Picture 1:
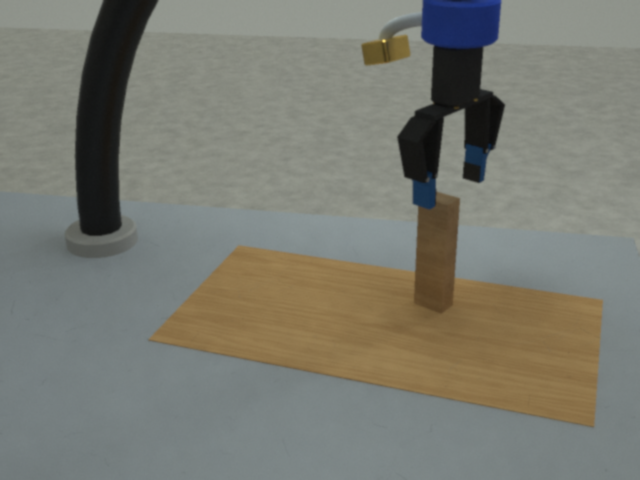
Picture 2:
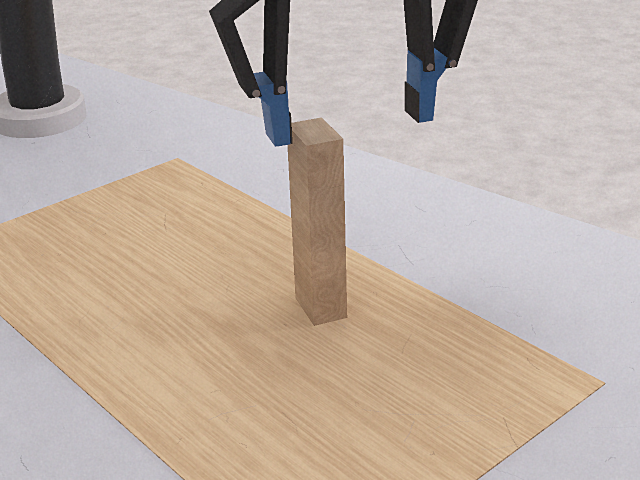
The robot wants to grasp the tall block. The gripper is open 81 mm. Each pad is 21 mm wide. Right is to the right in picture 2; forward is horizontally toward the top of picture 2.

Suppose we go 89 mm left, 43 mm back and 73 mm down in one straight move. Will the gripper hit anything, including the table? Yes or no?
Yes
